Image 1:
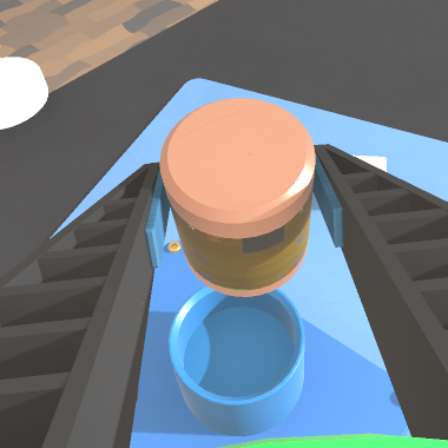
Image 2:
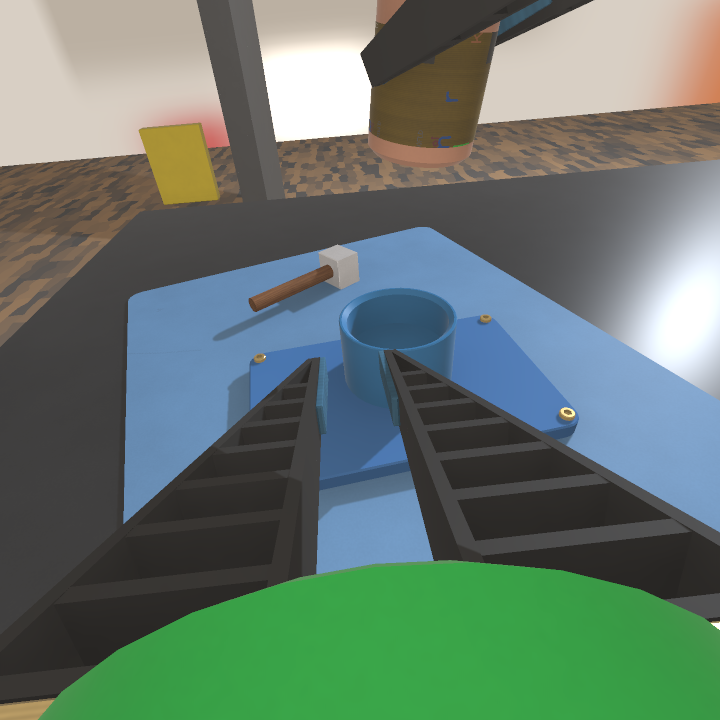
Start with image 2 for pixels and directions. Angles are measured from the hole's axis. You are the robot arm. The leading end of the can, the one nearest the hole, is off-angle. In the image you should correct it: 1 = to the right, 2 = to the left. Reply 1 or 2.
1
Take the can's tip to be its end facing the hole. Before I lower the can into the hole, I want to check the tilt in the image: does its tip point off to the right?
No
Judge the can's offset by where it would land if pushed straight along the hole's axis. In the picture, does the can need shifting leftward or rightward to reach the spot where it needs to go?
It needs shifting leftward.
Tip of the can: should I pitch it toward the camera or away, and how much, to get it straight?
Toward, 4°
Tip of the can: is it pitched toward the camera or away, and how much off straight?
Away, 4°
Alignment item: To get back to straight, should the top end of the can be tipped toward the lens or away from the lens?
The top end should be tipped 4° away from the lens.
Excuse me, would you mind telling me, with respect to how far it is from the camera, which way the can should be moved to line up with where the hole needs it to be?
Nearer the camera
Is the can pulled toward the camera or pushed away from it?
pushed
